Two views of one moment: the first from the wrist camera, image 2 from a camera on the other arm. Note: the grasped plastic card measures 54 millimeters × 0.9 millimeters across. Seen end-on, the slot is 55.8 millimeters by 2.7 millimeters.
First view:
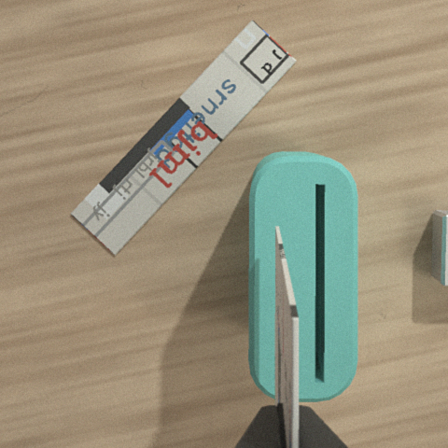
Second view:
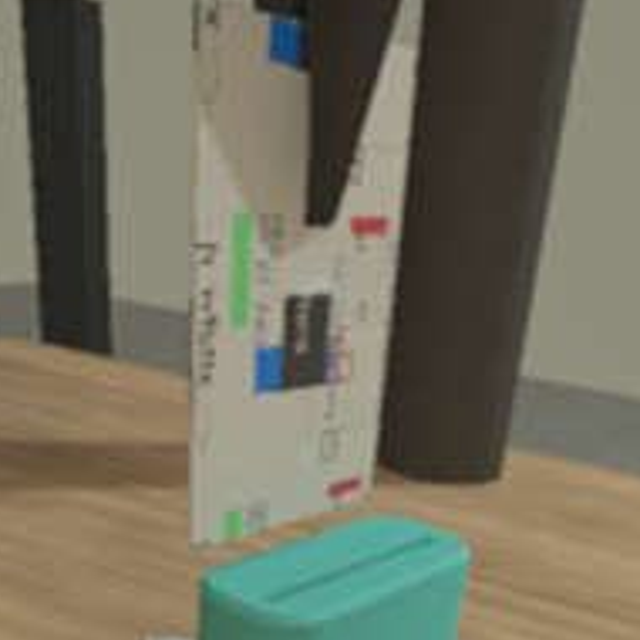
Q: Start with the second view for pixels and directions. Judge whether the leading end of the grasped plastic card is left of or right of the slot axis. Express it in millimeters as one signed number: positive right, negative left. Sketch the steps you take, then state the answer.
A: Tip at (287, 522), slot at (358, 566)
Gap along the axis ≈ 8.2 mm
Pushed straight in, it lands at (284, 559)
Its miss has a component of 73.9 px left
Scale that way ≈ 4.66 px/mm
Offset = 73.9 / 4.66 = 15.9 mm
Answer: -15.9

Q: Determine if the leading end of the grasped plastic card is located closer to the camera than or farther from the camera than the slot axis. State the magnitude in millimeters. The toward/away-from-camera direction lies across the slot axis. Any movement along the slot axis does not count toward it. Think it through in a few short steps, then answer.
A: The second view: tip at (287, 522), slot at (358, 566)
The first view: tip at (276, 327), slot at (320, 283)
Let g be the gap along the axis, d the offset away from the second view's camera, and s the offset to the right in the second view
s ≈ -15.9 mm
In the second view it looks 7.4 mm out along the axis: 0.93 g + 0.38 d + 0.02 s = 7.4
In the first view it looks 6.1 mm out along the axis: 0.24 g - 0.93 d - 0.28 s = 6.1
Solving: g = 8.2 mm, d = 0.3 mm
Answer: 0.3 mm farther

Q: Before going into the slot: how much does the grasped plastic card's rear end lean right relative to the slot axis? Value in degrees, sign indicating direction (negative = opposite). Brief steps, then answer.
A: Tip at (287, 522)
50 mm back along its center line: (303, 263)
If it were straight, that would be at (303, 263)
The difference has a component of 0.0 px right
At about 5.44 px/mm, that's 0.0 / 5.44 = 0.0 mm
Its rear end leans asin(0.0 / 50) = 0° that way
Answer: 0
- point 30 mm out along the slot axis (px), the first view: (332, 312)
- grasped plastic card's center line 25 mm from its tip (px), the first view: (279, 360)
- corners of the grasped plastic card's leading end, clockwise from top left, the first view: (275, 231), (278, 231), (277, 423), (274, 423)
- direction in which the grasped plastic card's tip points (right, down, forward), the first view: [-0.01, 0.02, 1.00]
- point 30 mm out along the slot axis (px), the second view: (373, 426)
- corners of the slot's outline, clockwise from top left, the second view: (262, 598), (428, 536), (437, 539), (272, 603)
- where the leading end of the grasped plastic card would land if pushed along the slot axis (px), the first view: (275, 318)

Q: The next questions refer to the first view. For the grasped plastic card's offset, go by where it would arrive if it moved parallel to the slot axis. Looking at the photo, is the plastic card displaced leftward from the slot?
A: Yes
